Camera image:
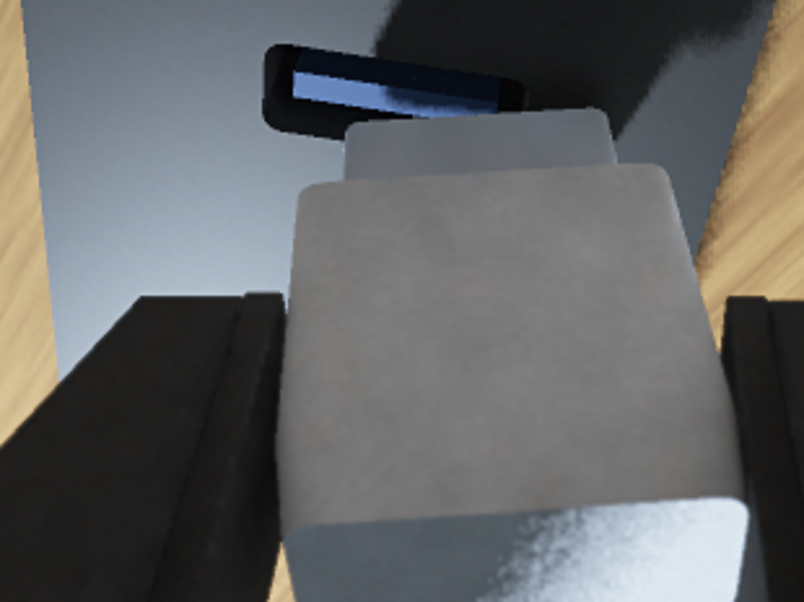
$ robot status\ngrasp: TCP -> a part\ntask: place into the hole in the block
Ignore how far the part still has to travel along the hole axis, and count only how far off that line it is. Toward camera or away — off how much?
1.0 mm away from the camera.

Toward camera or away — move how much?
1.0 mm toward the camera.

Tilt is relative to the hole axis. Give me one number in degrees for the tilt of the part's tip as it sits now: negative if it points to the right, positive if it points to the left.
+7°

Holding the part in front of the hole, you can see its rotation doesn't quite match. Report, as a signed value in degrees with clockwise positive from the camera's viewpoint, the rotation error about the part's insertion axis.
-10 degrees

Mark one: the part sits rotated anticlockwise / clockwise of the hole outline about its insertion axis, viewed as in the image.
anticlockwise

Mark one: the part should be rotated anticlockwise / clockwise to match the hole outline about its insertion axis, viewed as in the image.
clockwise

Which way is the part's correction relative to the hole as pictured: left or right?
Left

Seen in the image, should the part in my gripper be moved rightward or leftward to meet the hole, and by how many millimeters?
Leftward, 6.0 mm
